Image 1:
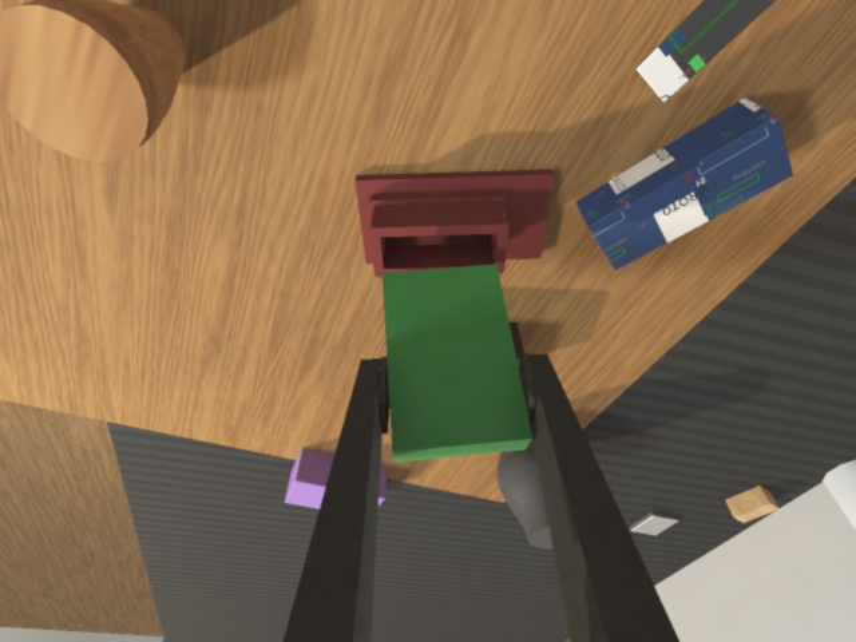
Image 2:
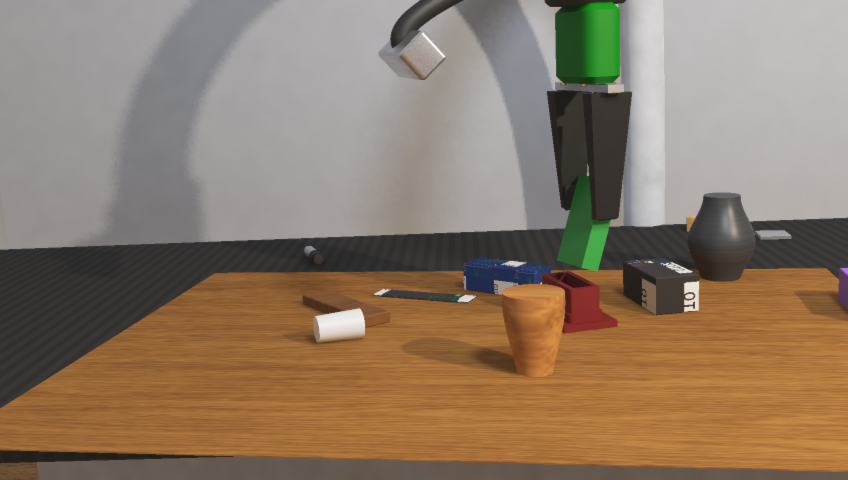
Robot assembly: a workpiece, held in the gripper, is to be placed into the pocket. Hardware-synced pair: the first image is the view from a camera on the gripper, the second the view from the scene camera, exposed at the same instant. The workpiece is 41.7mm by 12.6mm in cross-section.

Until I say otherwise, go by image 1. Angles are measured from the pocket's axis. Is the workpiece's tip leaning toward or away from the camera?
It's leaning toward the camera.
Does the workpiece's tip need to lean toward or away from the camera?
It needs to lean away from the camera.
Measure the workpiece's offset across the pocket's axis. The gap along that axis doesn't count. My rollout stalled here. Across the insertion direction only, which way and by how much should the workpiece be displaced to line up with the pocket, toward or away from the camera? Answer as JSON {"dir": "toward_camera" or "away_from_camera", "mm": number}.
{"dir": "toward_camera", "mm": 5.3}
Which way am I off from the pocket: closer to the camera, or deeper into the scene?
Deeper into the scene.
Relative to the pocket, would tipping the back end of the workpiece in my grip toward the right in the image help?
No
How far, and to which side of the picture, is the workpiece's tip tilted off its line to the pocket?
3.3° to the left
